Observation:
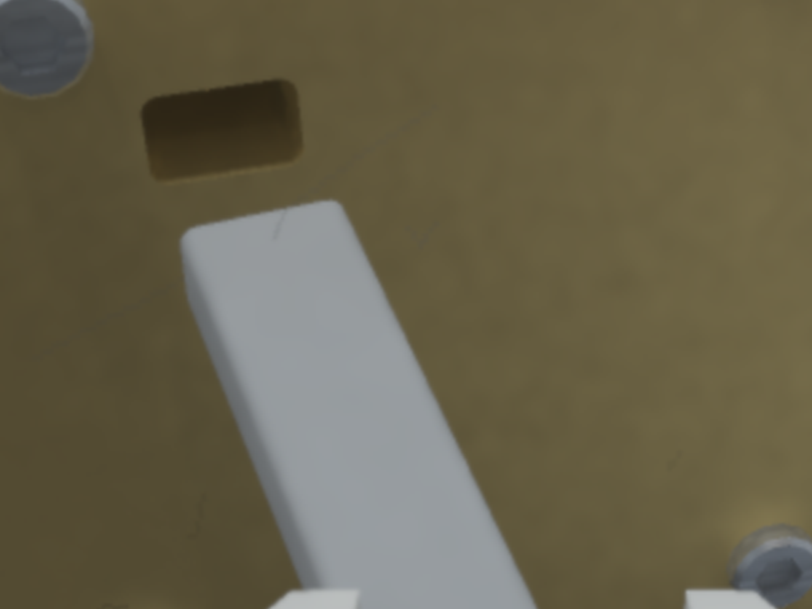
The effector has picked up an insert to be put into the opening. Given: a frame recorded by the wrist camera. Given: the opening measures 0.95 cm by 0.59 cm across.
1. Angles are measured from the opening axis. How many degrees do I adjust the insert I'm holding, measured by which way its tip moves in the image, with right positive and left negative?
5°
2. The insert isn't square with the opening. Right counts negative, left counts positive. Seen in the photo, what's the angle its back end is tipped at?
-5°
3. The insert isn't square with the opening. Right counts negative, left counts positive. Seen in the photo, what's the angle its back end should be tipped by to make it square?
5°
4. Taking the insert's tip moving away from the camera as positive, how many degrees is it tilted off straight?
-7°
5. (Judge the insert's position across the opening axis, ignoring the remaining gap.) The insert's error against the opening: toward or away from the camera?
Toward
